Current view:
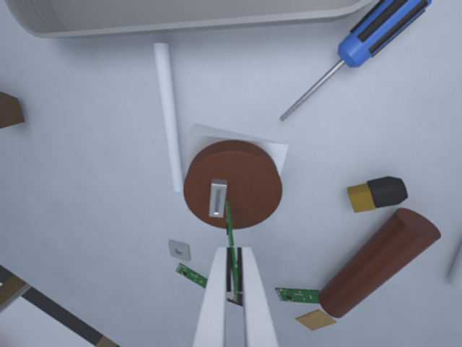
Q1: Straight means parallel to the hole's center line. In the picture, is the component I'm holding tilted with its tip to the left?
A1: Yes
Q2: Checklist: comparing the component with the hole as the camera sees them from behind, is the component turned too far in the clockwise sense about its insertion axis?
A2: No
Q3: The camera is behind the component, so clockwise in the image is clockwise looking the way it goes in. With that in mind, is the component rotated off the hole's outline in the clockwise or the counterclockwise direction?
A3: It's rotated off in the counterclockwise direction.
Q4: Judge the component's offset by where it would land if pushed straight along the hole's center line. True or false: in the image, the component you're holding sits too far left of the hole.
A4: False
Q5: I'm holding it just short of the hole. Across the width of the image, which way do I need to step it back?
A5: To the left.
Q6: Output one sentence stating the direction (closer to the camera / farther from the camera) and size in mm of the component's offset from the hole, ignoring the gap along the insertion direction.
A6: The component is 2 mm farther from the camera.
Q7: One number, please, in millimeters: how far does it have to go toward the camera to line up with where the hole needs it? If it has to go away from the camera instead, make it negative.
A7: +2 mm
